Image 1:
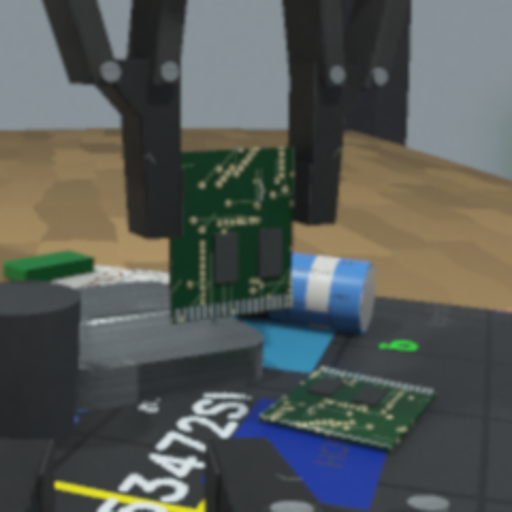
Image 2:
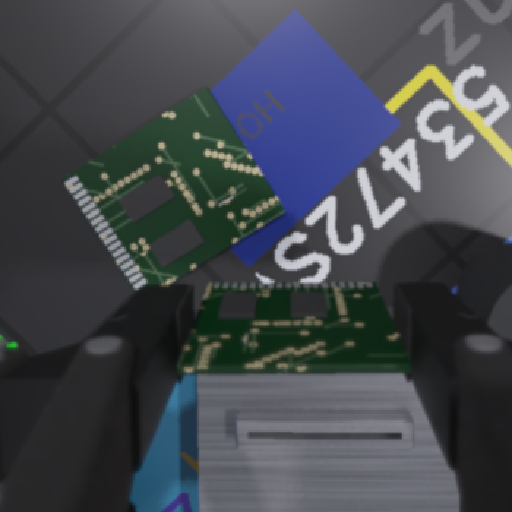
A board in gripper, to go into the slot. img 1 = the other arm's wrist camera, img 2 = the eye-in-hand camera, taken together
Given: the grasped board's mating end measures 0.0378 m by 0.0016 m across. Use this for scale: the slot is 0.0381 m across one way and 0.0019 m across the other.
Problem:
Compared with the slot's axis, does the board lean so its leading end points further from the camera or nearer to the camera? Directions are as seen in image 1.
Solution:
nearer

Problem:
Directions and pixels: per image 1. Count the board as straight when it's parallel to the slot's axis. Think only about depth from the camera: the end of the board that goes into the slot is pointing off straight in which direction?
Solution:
Toward the camera

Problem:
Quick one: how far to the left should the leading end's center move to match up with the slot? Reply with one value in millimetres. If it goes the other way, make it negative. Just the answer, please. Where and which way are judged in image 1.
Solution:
26

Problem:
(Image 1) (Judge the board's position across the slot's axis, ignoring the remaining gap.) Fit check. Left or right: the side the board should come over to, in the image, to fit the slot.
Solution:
Left

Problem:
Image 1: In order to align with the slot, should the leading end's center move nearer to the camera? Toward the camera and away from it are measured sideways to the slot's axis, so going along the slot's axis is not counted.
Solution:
no

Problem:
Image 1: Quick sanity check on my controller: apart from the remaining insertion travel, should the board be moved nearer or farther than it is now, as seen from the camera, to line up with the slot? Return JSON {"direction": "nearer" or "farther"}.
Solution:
{"direction": "farther"}

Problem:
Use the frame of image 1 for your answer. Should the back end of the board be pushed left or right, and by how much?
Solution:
Right, 2°

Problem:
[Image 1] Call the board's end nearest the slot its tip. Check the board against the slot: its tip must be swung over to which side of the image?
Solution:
Left
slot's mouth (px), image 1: (144, 311)
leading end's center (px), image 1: (232, 315)
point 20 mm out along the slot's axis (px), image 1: (144, 248)
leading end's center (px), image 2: (292, 285)
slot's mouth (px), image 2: (324, 435)
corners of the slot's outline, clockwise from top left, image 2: (247, 431), (402, 432), (402, 439), (247, 439)
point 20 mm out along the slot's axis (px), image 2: (329, 479)
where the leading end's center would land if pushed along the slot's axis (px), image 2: (292, 275)
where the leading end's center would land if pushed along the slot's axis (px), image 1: (231, 346)
